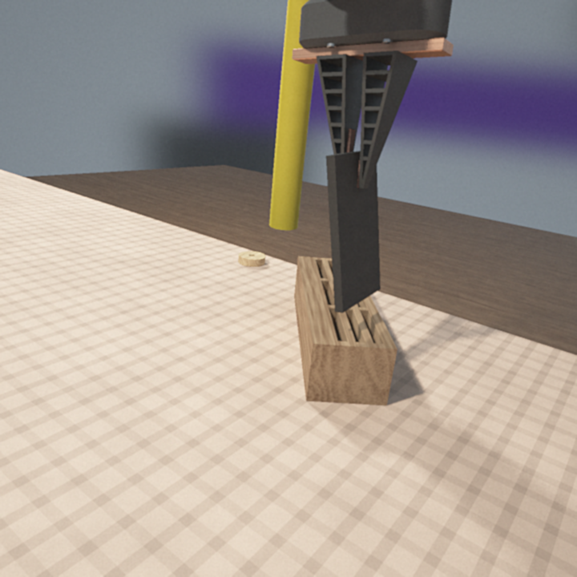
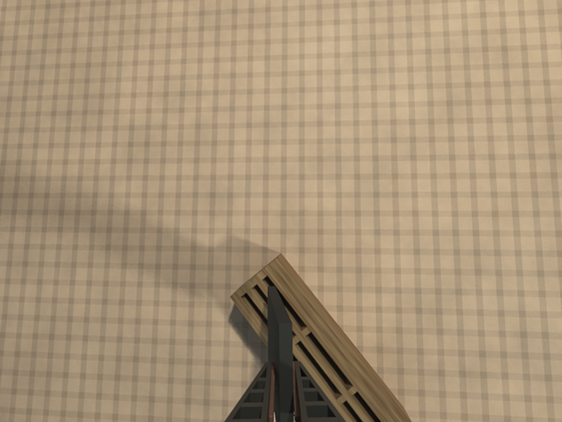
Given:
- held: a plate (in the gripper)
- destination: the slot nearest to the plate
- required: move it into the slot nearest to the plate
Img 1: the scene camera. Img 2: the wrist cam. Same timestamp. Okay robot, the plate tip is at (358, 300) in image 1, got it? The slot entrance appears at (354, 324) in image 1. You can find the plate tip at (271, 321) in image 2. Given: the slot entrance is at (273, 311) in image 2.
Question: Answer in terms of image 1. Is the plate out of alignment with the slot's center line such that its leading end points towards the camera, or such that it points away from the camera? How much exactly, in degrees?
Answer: 2° towards
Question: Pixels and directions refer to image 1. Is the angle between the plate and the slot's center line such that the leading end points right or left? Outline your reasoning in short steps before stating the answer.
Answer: Leading end at (358, 300)
50 mm back along its center line: (355, 222)
If it were straight, that would be at (370, 223)
The difference has a component of 14.9 px left
At about 1.66 px/mm, that's 14.9 / 1.66 = 9.0 mm
Its rear end leans asin(9.0 / 50) = 10° that way, so its leading end points right
=> Right
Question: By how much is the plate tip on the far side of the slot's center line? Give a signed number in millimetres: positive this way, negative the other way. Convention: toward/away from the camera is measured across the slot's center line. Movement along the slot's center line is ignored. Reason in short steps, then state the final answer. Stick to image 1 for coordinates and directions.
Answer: Image 1: leading end at (358, 300), slot at (354, 324)
Image 2: leading end at (271, 321), slot at (273, 311)
Let g be the gap along the axis, d the offset away from image 1's camera, and s the offset to the right in image 1
s ≈ 0.5 mm
In image 1 it looks 15.7 mm out along the axis: 0.91 g + 0.41 d = 15.7
In image 2 it looks 0.9 mm across the axis (right is positive): 0.71 d - 0.7 s = 0.9
Solving: g = 16.5 mm, d = 1.8 mm
=> 1.8
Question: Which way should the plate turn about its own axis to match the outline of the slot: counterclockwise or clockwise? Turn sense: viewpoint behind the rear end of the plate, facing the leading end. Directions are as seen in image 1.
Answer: Counterclockwise
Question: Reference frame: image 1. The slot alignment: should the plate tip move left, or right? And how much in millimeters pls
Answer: 0.5 mm left
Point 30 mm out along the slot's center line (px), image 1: (361, 280)
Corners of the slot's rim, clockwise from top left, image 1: (344, 308), (353, 309), (366, 342), (356, 341)
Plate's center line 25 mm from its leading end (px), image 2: (274, 332)
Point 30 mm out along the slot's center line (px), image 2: (268, 325)
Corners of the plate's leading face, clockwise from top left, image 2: (267, 286), (274, 286), (275, 357), (267, 357)
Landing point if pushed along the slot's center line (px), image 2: (273, 314)
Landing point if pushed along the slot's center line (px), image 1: (355, 323)
